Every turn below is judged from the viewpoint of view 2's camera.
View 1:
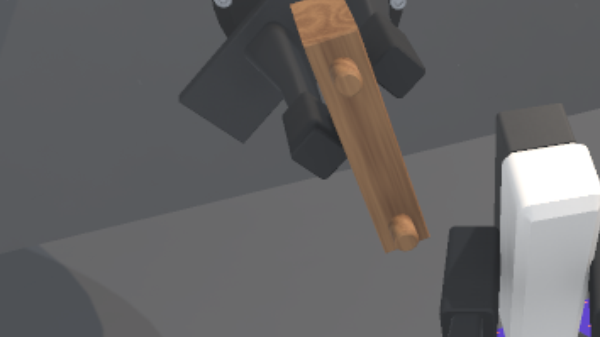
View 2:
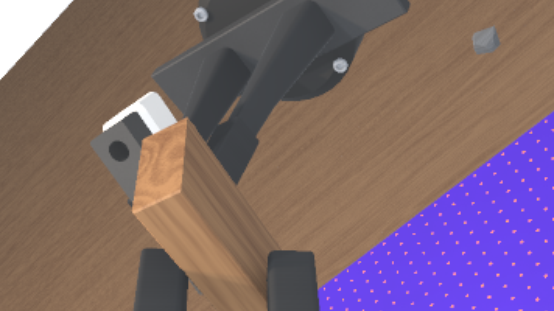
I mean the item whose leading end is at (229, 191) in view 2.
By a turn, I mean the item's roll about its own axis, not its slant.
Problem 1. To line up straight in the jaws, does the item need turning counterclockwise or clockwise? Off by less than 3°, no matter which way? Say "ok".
clockwise
